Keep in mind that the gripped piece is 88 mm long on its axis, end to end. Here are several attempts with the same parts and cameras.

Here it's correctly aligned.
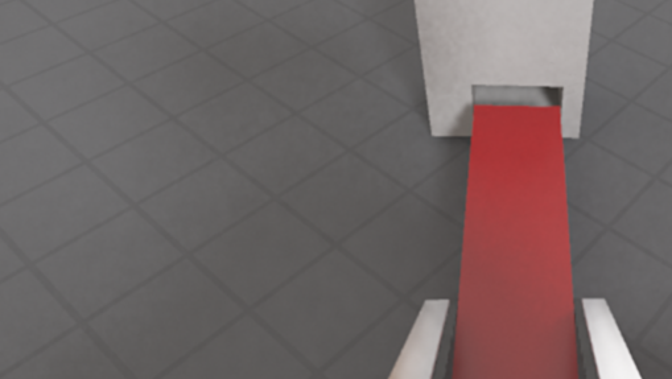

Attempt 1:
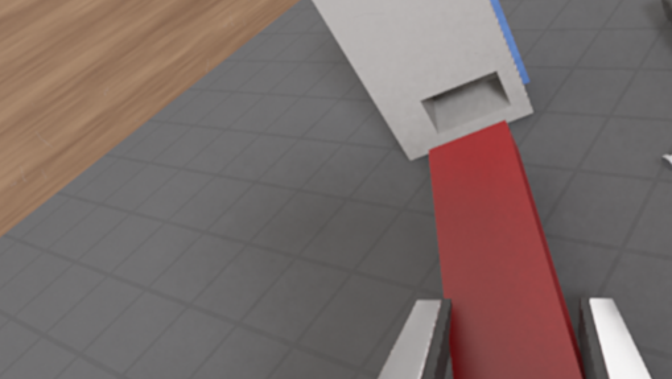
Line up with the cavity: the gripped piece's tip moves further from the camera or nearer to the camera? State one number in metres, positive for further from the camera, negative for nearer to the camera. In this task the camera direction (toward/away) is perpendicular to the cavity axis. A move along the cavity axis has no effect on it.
-0.0001
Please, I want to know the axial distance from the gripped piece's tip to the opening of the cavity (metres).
0.0244 m
